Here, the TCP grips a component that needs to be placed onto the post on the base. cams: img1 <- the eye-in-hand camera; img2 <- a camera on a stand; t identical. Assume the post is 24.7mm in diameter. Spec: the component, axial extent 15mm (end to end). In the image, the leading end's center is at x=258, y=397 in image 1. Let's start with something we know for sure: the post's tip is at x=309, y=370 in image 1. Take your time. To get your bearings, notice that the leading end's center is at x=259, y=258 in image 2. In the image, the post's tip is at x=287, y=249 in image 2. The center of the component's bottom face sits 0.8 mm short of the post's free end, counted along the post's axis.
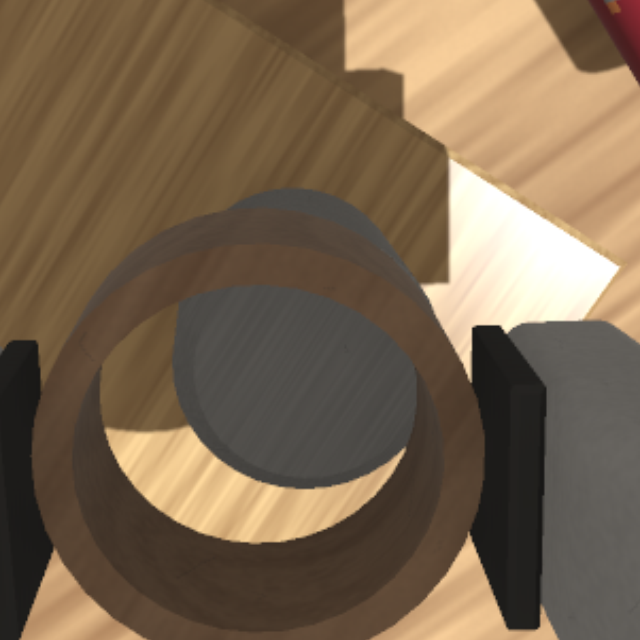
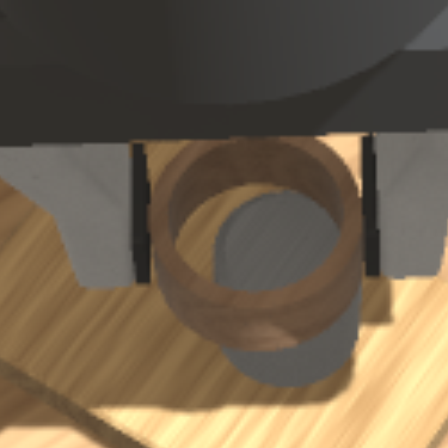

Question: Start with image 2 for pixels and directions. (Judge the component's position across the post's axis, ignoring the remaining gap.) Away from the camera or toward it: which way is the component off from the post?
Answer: toward

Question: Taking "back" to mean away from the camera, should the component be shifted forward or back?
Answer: back

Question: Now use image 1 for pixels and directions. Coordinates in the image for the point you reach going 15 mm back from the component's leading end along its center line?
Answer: x=257, y=464

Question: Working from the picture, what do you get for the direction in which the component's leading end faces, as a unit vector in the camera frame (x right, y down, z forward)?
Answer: [0.01, -0.24, 0.97]

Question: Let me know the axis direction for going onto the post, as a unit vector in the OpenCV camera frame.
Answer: [-0.03, -0.23, 0.97]

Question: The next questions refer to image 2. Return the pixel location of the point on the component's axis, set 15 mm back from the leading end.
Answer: x=255, y=214

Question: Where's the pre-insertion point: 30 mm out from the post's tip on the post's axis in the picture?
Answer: x=288, y=157

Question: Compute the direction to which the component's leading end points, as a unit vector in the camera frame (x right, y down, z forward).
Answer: [0.13, 0.54, 0.83]

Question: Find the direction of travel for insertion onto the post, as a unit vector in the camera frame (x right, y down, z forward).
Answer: [0.09, 0.54, 0.84]

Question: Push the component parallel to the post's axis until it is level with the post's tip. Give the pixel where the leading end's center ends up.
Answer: x=259, y=261

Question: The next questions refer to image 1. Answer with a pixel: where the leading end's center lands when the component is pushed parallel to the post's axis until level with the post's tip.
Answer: x=257, y=394

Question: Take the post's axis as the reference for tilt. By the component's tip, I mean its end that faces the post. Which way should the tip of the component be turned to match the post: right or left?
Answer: Left

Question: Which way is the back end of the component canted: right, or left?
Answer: It's canted left.
